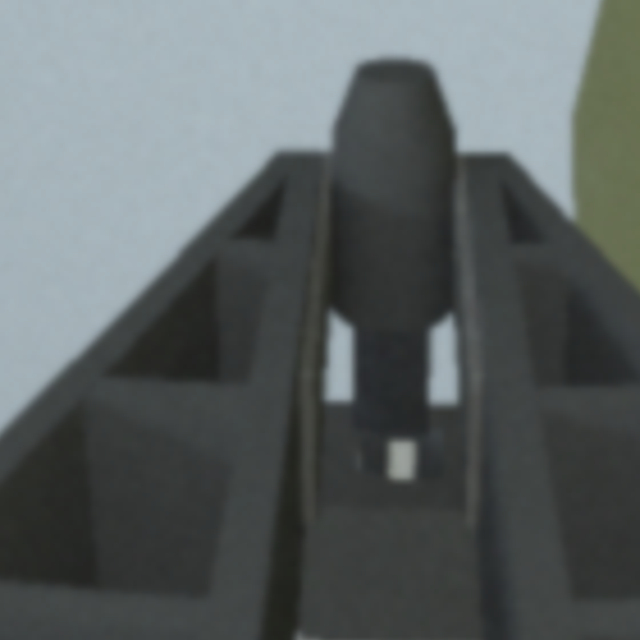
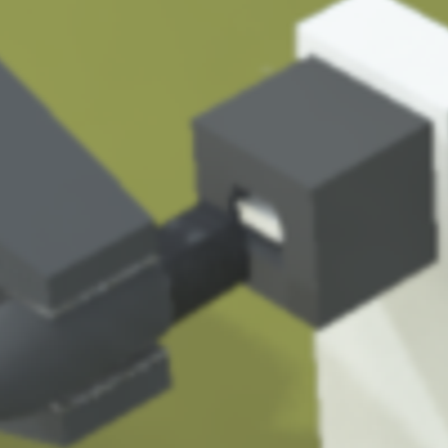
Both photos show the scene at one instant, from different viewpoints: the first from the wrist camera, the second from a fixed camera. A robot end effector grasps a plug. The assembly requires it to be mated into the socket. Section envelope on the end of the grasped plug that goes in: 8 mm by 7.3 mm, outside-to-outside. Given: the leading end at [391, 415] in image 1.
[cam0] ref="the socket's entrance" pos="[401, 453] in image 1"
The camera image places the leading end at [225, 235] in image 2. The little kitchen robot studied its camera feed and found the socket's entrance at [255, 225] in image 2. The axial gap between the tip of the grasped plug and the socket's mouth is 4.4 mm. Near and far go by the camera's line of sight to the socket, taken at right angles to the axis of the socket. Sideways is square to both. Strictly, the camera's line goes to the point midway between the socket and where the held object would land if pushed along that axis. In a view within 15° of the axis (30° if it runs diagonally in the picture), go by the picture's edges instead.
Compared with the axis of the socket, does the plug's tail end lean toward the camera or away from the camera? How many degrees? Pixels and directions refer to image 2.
1.2° toward
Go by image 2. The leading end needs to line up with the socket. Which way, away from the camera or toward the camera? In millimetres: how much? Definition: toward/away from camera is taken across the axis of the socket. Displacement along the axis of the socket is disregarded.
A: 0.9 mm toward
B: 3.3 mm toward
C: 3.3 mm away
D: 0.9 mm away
D
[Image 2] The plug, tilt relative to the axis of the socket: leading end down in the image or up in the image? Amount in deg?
1.1° up
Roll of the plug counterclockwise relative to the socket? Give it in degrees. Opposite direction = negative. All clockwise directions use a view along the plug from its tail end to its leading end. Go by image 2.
1.8
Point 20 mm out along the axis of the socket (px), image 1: [403, 281]
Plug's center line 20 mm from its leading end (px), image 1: [393, 236]
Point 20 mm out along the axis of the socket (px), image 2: [113, 306]
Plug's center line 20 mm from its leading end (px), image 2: [85, 319]
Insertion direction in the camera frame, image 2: [0.69, -0.36, 0.63]
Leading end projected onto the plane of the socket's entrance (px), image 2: [256, 218]
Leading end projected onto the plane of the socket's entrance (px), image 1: [390, 451]
